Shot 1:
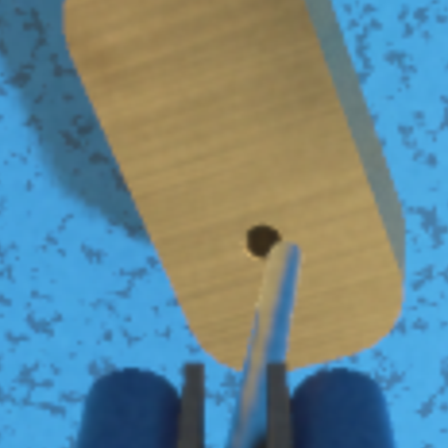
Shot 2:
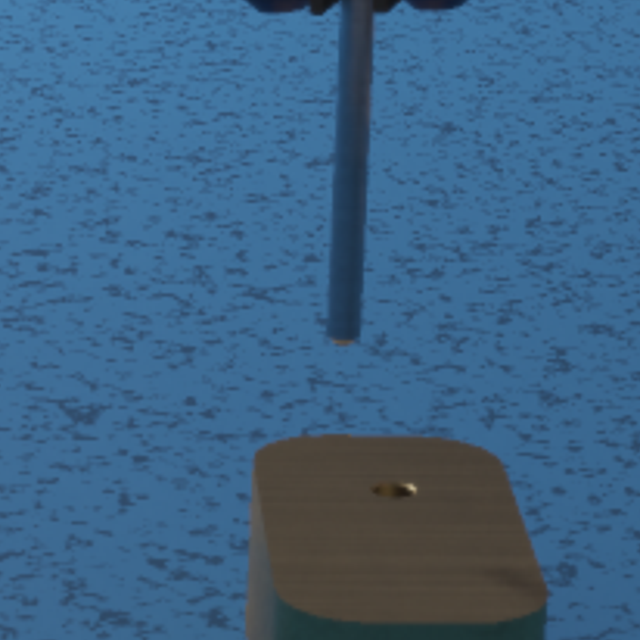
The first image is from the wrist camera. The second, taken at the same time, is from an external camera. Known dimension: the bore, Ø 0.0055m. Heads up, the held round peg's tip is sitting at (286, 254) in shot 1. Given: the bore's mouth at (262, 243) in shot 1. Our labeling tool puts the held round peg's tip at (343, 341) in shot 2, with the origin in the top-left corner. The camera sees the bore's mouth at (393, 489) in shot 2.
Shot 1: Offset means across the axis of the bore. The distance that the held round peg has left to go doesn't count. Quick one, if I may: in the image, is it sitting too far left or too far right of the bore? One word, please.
right

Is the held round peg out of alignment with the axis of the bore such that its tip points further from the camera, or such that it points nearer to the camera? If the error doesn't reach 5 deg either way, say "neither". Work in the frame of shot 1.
neither

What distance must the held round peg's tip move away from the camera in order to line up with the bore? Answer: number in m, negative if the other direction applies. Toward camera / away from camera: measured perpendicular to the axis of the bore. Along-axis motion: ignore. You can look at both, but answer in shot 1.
0.010

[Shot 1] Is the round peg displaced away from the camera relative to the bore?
No
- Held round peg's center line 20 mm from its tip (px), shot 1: (272, 324)
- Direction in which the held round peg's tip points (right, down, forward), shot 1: [0.12, -0.48, 0.87]
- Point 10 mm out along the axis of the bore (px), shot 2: (397, 417)
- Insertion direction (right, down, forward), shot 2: [-0.06, 0.97, 0.22]
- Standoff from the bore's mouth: 0.022 m
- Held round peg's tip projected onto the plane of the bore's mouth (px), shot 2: (334, 505)
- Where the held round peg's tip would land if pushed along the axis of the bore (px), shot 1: (300, 189)
